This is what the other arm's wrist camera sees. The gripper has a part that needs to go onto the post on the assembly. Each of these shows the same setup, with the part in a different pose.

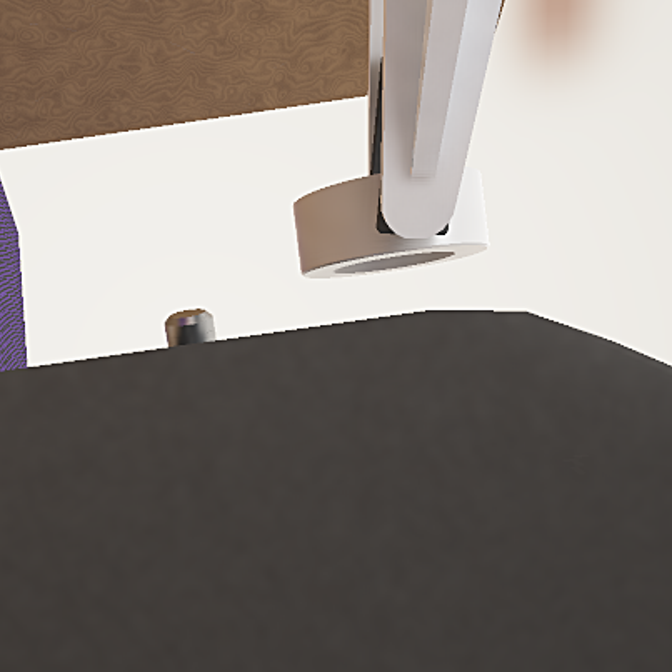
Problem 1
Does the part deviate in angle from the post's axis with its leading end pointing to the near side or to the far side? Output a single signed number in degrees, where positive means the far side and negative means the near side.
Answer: -15
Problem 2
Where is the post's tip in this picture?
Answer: x=187, y=313
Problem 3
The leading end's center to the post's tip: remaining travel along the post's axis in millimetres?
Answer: 3.8 mm

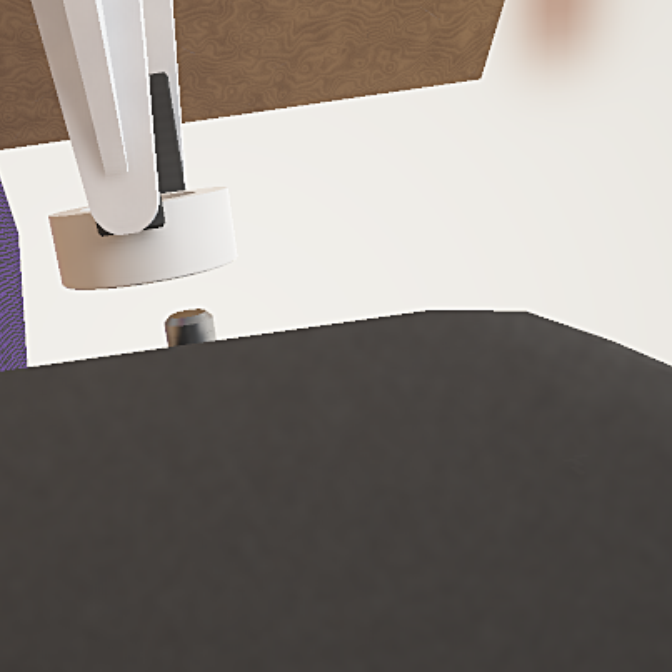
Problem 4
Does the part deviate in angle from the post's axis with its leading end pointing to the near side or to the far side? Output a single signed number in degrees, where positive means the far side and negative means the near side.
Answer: 0
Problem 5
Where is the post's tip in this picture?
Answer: x=187, y=313
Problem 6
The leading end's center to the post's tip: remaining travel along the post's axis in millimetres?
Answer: 7.9 mm

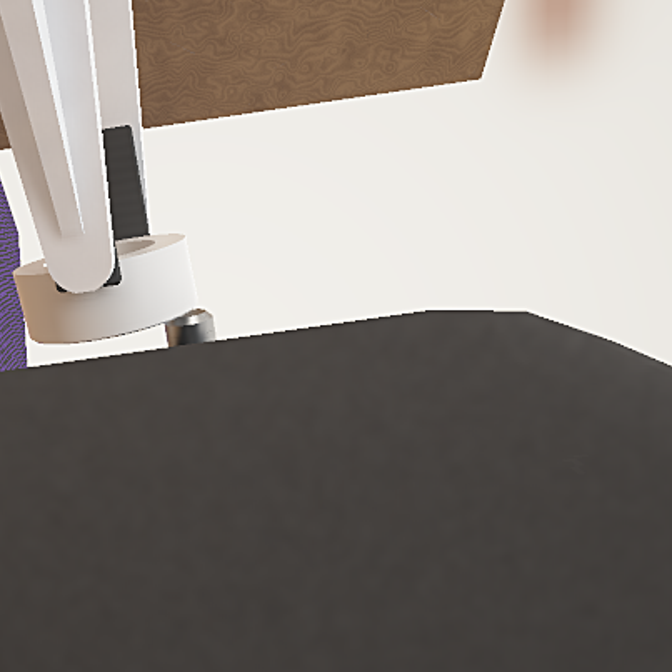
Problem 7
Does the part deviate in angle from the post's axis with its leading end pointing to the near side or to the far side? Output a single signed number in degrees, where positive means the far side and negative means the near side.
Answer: 0
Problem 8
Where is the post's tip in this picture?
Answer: x=187, y=313
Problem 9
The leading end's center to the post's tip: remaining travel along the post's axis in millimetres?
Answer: 0.7 mm

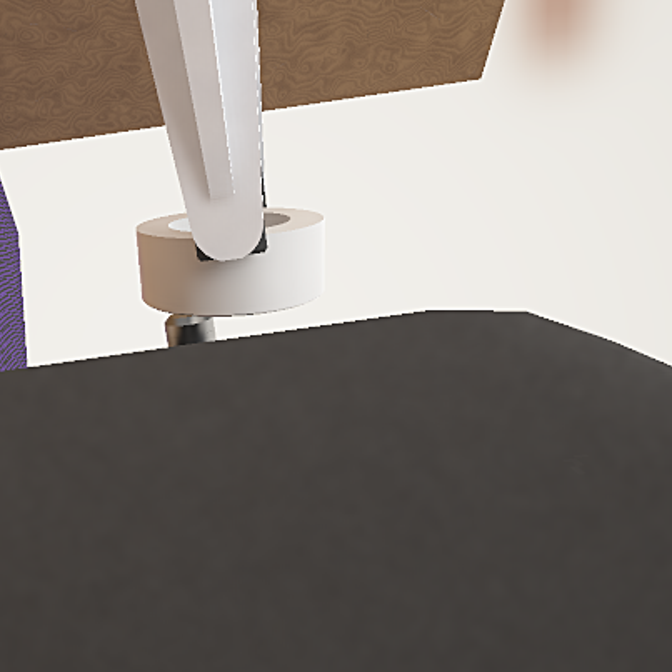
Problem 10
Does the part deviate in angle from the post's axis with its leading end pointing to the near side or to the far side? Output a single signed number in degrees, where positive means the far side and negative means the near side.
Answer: 4
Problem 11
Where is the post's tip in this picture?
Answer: x=187, y=313
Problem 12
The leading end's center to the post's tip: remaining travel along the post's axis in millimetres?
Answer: 3.2 mm

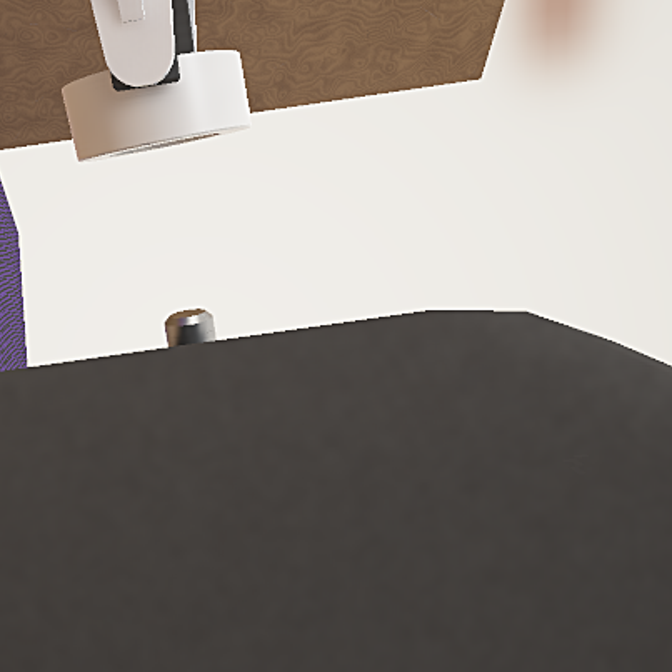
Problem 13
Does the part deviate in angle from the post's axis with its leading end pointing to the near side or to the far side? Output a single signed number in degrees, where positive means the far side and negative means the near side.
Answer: -1
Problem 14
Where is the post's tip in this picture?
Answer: x=187, y=313
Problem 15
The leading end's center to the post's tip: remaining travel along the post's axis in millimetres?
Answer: 26.6 mm

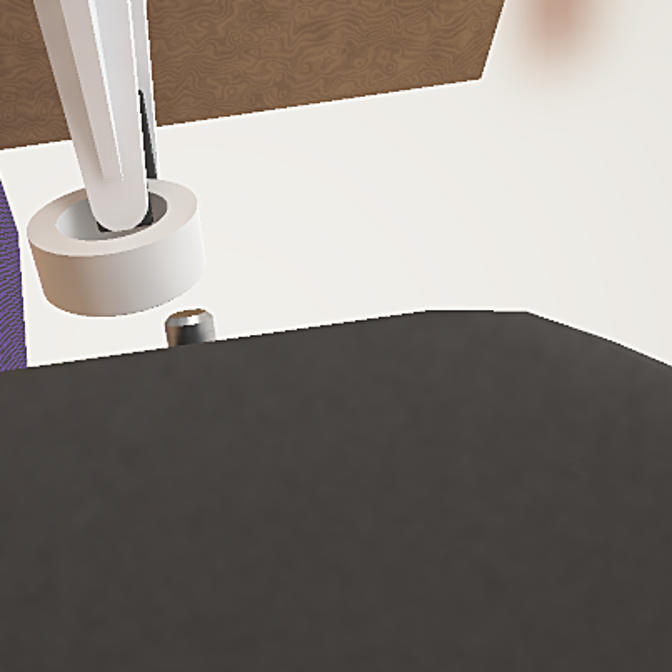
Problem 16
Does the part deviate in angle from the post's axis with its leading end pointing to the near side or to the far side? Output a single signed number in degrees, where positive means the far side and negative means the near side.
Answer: 20
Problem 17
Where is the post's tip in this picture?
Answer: x=187, y=313
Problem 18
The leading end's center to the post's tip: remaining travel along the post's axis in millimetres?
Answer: 6.9 mm

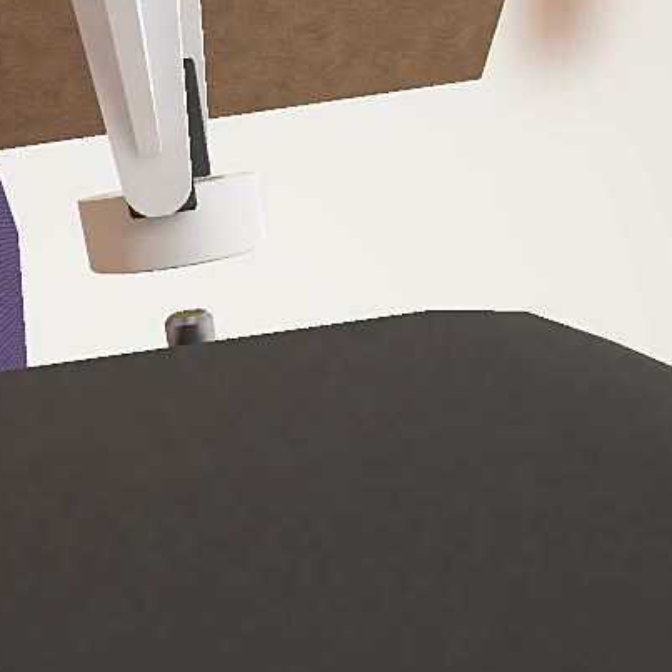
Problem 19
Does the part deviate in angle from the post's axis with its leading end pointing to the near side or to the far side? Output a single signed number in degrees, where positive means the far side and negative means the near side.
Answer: 0
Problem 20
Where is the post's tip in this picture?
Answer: x=187, y=313
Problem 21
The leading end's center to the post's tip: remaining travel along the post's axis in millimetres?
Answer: 9.5 mm

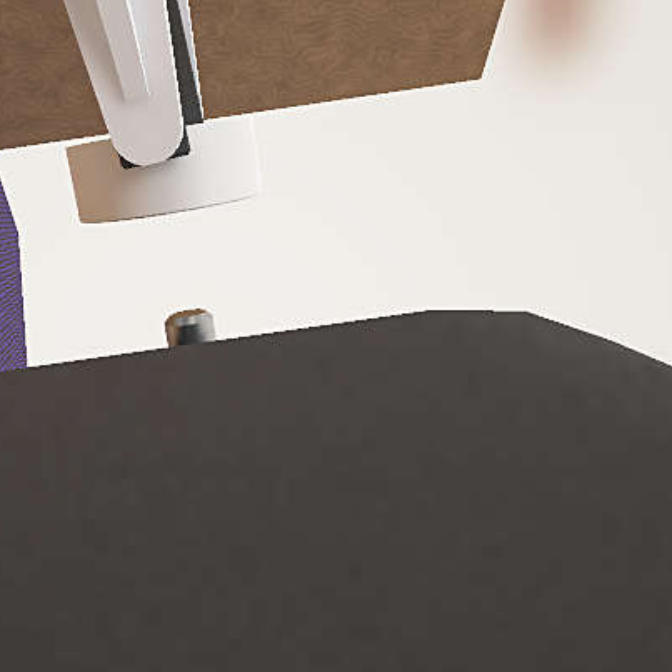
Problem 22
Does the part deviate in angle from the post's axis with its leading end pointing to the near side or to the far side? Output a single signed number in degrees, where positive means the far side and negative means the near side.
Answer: 0
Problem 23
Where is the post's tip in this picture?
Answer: x=187, y=313
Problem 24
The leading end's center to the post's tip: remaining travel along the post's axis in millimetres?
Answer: 17.3 mm
